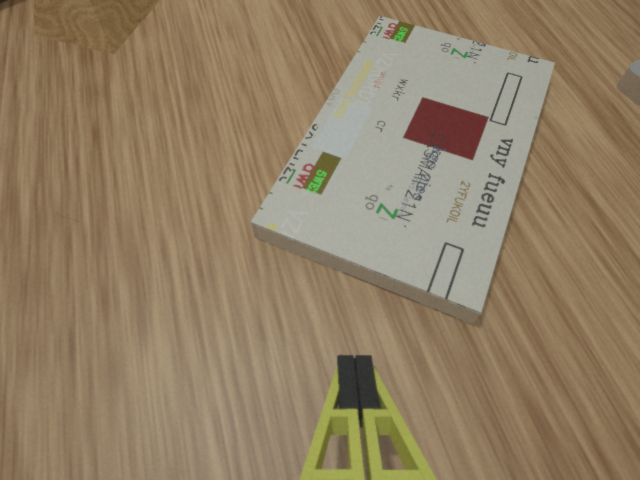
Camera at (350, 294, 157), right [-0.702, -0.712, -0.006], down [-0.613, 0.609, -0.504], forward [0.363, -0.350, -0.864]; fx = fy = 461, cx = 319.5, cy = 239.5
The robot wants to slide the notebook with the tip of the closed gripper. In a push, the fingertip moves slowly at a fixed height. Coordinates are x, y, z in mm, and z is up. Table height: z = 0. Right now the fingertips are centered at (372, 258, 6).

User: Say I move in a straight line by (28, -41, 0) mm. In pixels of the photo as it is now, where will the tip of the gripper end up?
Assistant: (373, 235)

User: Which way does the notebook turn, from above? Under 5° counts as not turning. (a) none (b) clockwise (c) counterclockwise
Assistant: a
